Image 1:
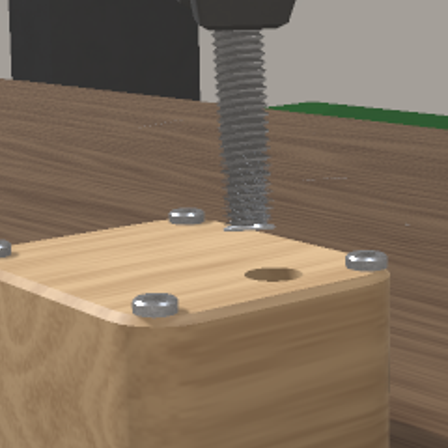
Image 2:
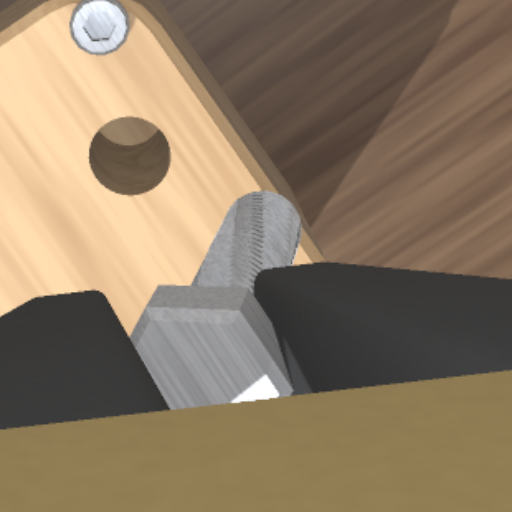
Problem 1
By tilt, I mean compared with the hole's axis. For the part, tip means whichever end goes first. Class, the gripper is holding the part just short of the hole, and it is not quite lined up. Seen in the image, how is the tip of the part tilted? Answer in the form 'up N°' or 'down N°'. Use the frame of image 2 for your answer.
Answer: up 2°
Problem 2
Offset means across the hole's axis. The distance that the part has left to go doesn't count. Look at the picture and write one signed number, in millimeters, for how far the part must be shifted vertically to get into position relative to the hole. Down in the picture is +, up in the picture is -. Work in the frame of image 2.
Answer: -4.5 mm
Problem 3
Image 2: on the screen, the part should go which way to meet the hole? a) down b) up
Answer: b
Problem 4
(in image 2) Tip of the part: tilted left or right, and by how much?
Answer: Right by 13°
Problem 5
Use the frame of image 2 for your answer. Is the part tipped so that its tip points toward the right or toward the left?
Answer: Its tip points toward the right.
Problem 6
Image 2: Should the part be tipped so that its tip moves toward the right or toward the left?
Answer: Its tip should move toward the left.
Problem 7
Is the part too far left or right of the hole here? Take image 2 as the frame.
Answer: right
